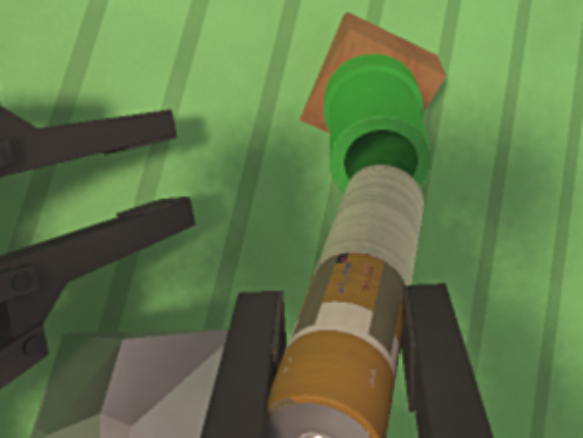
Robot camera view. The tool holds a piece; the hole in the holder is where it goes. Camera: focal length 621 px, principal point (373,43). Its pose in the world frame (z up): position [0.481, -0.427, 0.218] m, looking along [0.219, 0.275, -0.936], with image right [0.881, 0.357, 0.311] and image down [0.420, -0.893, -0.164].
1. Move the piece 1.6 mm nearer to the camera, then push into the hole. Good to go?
No. Swing the piece's rear end 13° to the right and 2° further from the camera, pivoting on its tip. Then make that move, and slide it straight in.
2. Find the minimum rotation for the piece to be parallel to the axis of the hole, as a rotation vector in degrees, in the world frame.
[-6, 10, 7]
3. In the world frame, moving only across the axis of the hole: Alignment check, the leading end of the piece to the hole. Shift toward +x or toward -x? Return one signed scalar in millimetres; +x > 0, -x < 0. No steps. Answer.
-0.6
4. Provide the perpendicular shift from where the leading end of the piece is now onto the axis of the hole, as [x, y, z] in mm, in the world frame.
[-0.6, 1.2, 0.8]
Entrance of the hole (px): (380,162)
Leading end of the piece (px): (384,198)
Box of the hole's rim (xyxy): [343, 129, 417, 194]
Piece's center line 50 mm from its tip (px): (344,348)
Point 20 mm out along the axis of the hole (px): (386,204)
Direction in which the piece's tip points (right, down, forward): [0.17, -0.34, 0.92]
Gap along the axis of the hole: 15.5 mm
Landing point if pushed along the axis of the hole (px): (380,167)
